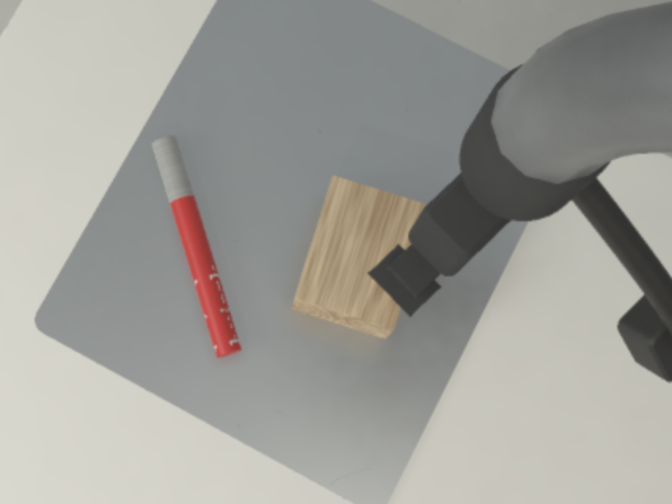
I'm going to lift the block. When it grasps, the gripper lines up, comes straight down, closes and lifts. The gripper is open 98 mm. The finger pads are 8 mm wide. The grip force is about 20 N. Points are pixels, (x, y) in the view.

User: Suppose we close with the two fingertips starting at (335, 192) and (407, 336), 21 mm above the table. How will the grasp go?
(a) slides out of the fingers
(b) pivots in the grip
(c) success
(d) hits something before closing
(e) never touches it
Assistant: d
